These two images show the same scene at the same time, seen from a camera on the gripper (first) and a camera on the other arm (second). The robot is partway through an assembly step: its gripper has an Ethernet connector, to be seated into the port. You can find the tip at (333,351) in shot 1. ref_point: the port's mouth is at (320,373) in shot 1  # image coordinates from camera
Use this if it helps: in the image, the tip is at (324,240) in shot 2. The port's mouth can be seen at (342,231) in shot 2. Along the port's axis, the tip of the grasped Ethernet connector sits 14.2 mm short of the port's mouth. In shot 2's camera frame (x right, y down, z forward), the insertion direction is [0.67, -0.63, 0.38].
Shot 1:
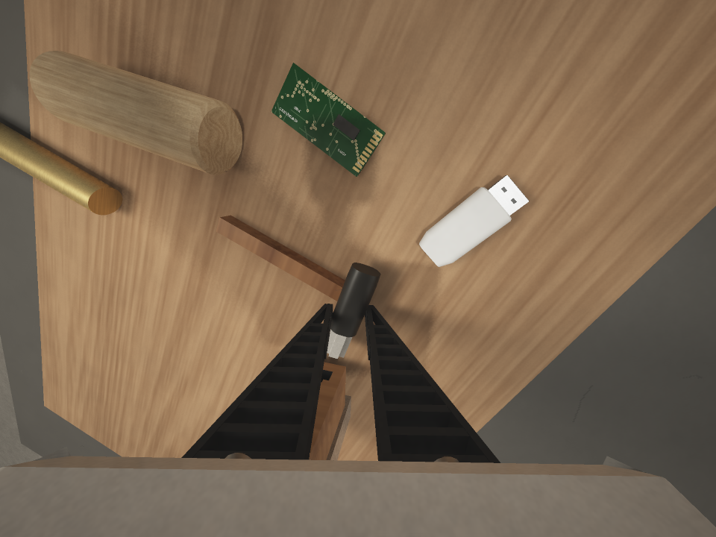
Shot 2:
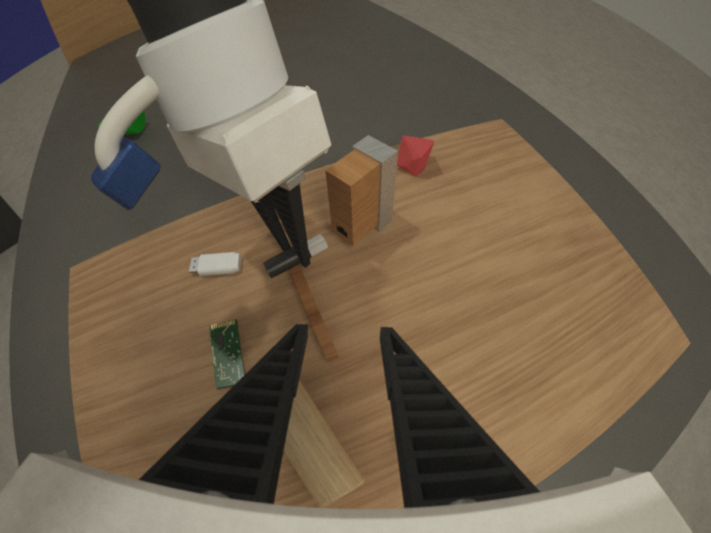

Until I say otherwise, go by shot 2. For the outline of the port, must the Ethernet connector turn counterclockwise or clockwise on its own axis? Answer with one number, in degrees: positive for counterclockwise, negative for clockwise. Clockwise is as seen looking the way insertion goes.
-14

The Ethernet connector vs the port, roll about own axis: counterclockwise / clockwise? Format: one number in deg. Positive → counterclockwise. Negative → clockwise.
14

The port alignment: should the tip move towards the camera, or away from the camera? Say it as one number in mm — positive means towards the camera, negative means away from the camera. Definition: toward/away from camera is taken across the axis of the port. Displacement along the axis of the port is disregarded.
6

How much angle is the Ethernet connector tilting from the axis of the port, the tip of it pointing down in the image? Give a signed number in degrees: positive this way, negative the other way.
13

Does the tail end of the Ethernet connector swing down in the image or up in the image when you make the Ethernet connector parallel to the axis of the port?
down

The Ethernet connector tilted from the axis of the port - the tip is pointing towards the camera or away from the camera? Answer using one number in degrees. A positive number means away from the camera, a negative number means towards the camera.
-11

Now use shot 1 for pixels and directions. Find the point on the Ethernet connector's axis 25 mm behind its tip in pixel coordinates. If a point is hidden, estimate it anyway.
(348,313)

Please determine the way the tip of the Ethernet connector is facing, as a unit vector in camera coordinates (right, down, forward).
[-0.34, 0.89, 0.32]

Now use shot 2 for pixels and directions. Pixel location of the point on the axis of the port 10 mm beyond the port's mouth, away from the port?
(333,239)

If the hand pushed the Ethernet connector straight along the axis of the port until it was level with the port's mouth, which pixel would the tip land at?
(336,230)

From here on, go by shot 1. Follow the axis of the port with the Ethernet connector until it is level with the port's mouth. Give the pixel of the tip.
(333,372)
